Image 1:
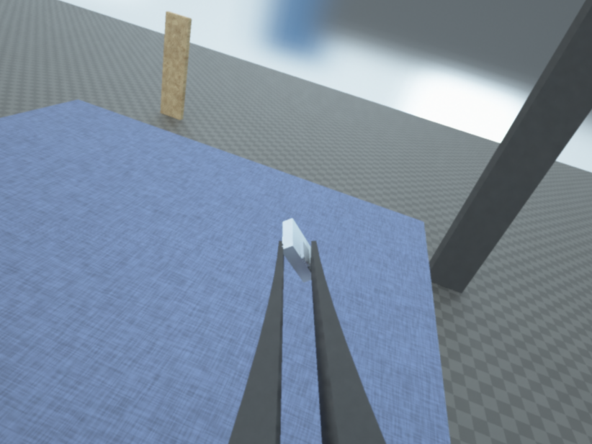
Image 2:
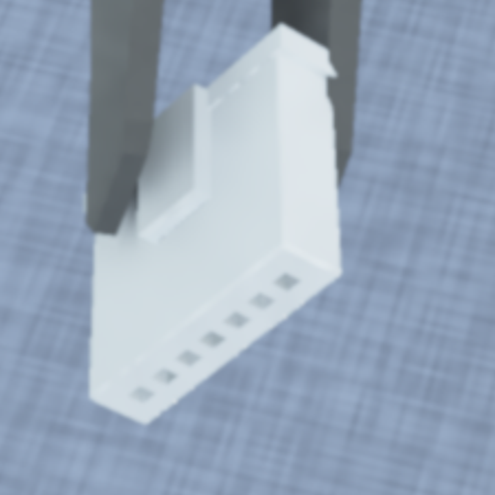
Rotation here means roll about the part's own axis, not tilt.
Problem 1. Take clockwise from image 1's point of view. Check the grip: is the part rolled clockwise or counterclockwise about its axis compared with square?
Counterclockwise
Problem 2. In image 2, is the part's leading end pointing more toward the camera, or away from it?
Toward
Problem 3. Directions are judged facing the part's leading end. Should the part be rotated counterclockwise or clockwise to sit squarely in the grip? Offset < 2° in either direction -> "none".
Counterclockwise
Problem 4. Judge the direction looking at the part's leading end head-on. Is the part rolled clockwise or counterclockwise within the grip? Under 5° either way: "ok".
Clockwise
